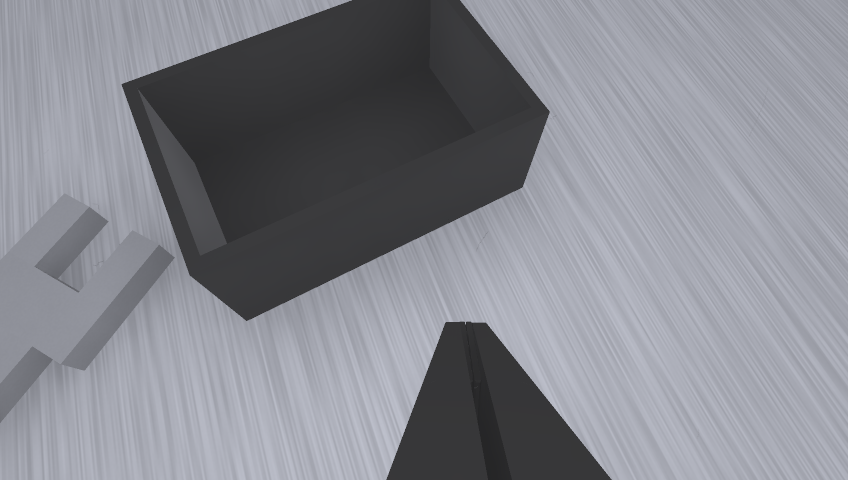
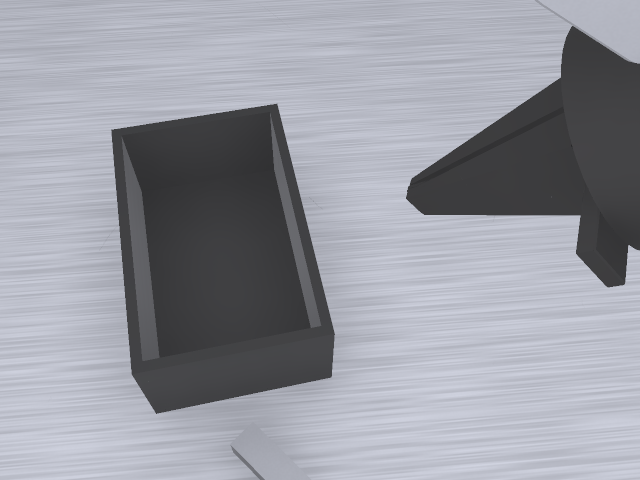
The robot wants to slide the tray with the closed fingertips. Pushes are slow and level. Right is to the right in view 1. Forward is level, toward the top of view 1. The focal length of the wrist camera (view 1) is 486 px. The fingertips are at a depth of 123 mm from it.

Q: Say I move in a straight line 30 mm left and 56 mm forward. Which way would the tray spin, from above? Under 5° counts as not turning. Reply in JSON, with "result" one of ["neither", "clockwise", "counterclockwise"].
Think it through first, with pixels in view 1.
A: The push goes from (464, 341) to (358, 156).
In view 1, it goes mostly up.
The center of mass is at (345, 149). Projected to the push's height, it's at (335, 110).
The push's line passes through the center of mass.
Pushing up, through the center of mass, slides it with almost no turn.
Answer: {"result": "neither"}

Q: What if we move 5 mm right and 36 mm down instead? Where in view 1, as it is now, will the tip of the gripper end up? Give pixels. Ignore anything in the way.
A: (472, 367)
